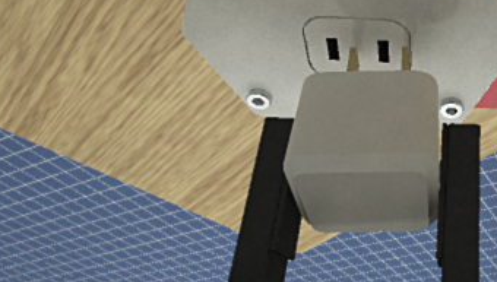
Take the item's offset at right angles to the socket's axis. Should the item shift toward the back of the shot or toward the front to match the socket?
Toward the back
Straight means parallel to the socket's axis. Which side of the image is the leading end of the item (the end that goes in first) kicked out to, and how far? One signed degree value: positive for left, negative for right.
3°
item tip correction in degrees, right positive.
3
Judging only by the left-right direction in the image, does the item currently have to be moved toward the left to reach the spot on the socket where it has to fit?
Yes
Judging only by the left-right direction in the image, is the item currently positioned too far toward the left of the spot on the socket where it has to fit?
No
